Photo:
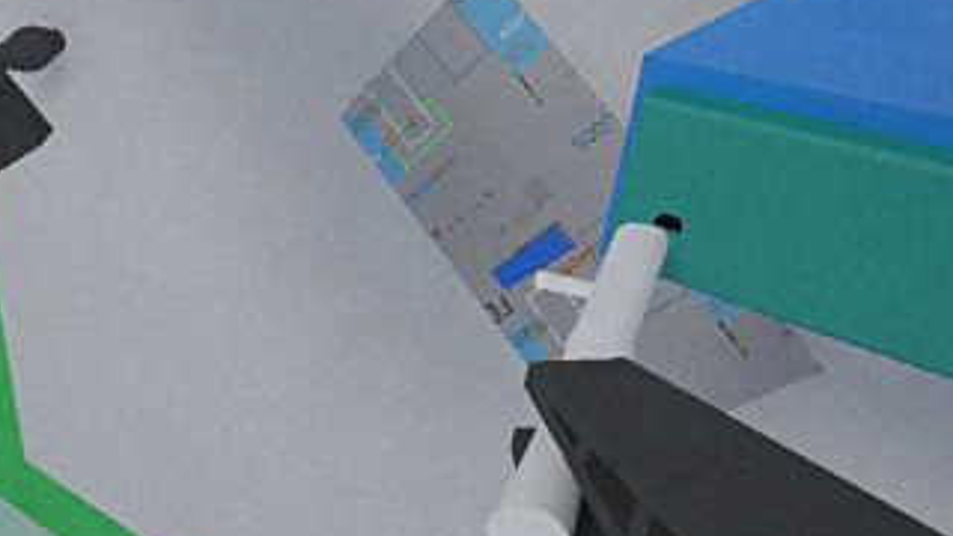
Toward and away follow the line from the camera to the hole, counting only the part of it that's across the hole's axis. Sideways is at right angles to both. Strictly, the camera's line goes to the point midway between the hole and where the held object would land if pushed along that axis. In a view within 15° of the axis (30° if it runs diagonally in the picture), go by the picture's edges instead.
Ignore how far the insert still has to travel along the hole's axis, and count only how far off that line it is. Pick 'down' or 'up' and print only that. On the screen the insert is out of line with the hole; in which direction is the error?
up

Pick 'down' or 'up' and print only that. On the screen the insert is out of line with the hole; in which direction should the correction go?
down

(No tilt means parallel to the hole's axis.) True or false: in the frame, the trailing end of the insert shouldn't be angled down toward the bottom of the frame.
True

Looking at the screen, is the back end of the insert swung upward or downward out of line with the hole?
downward

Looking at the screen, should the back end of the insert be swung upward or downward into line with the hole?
upward

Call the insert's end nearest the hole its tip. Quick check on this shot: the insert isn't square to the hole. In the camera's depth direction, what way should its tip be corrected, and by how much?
Toward the camera, 12.7°
